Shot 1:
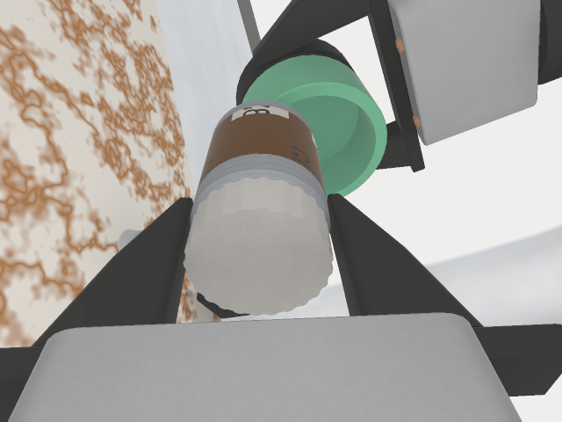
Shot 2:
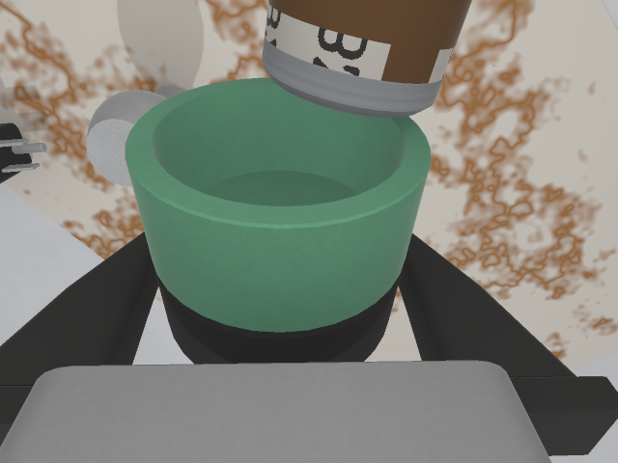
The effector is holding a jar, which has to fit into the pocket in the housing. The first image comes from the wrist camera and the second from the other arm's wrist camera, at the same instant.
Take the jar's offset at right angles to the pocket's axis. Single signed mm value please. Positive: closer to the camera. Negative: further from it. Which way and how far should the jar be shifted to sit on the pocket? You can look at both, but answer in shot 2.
17

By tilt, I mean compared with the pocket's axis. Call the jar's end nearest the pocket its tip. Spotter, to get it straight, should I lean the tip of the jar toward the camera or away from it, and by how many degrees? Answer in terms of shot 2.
Away from the camera, 5°

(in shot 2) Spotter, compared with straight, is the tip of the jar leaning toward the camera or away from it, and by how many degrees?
Toward the camera, 5°

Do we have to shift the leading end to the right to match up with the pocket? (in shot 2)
No

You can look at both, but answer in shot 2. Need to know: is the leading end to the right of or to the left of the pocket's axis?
Right

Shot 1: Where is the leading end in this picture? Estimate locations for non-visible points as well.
(263, 147)

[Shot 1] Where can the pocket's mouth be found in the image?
(316, 152)

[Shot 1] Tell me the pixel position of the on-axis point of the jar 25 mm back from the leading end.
(262, 186)

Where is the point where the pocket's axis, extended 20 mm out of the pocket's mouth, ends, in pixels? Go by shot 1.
(328, 186)

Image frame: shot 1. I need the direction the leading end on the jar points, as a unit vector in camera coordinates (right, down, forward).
[-0.02, -0.60, 0.80]

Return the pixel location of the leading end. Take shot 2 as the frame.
(346, 86)

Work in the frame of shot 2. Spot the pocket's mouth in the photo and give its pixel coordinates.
(281, 132)

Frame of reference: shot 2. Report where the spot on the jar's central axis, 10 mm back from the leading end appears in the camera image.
(358, 36)

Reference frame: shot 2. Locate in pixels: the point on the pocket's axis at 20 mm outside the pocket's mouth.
(282, 14)

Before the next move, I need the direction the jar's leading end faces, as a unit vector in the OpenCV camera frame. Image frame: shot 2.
[-0.19, 0.80, 0.57]

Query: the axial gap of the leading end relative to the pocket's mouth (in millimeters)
3

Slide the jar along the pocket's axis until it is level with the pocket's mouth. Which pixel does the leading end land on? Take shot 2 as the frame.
(345, 99)

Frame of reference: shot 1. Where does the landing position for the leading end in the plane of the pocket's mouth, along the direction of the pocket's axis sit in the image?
(263, 143)
